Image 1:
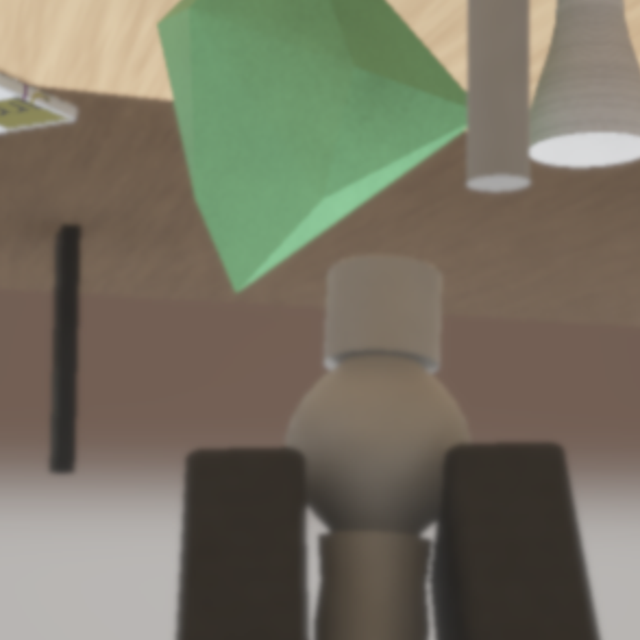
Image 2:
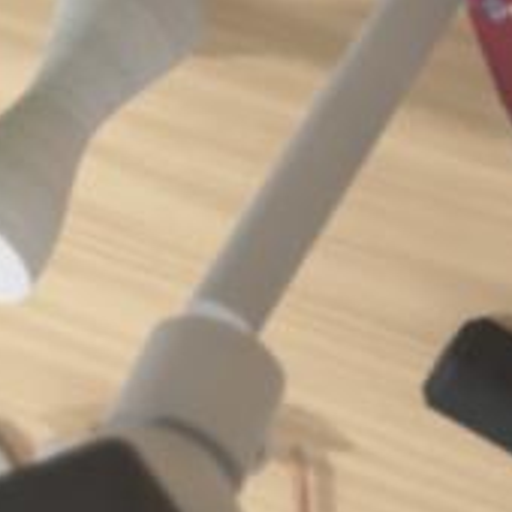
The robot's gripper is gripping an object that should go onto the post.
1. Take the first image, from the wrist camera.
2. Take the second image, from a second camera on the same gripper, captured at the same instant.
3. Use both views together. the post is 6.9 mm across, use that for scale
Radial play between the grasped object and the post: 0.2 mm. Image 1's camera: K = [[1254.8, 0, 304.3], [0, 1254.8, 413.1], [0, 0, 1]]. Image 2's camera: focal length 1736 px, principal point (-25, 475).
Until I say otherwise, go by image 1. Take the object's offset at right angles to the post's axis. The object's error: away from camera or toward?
Toward the camera.
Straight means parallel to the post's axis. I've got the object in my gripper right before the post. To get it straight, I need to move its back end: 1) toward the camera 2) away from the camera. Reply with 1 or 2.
2
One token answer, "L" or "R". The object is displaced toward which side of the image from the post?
L
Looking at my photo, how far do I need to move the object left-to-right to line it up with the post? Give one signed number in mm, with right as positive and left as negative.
+11.7 mm
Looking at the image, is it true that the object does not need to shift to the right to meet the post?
No
